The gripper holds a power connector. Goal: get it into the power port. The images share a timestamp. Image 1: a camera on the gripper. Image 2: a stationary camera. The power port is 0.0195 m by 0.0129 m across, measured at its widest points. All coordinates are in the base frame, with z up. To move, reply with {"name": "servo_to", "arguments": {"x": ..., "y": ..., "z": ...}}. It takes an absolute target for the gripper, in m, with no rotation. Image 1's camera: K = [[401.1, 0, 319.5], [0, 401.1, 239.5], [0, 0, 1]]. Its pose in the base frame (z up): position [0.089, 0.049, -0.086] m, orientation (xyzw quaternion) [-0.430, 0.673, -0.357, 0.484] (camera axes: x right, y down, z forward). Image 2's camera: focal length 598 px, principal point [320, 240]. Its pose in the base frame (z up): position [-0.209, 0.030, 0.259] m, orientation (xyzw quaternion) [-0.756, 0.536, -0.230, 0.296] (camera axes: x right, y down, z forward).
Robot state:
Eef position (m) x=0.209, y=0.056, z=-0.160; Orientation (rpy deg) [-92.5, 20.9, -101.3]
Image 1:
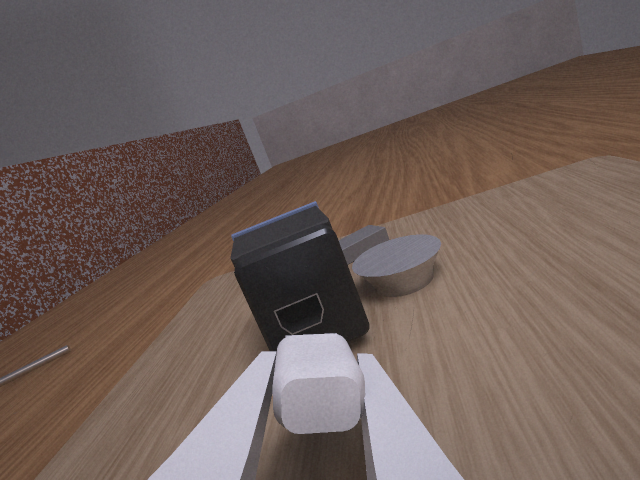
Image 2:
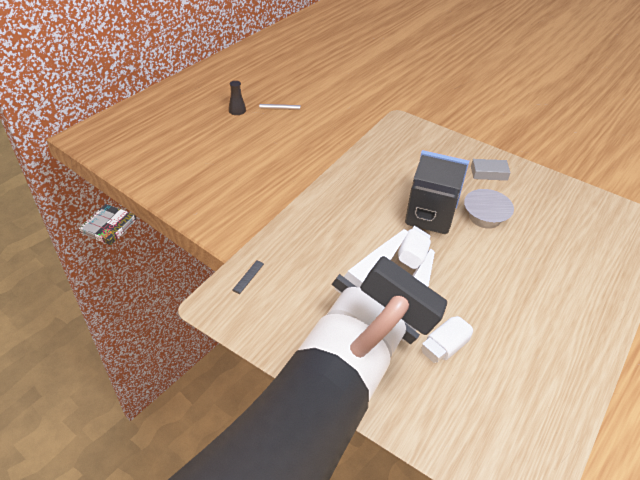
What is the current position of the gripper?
x=0.209, y=0.056, z=-0.160

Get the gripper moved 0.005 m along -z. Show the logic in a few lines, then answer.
Now at x=0.209, y=0.056, z=-0.160
Move by x=0.000, y=0.000, z=-0.005
x: 0.209 + 0.000 = 0.209
y: 0.056 + 0.000 = 0.056
z: -0.160 - 0.005 = -0.165
Answer: {"name": "servo_to", "arguments": {"x": 0.209, "y": 0.056, "z": -0.165}}

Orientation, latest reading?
[-92.5, 20.9, -101.3]
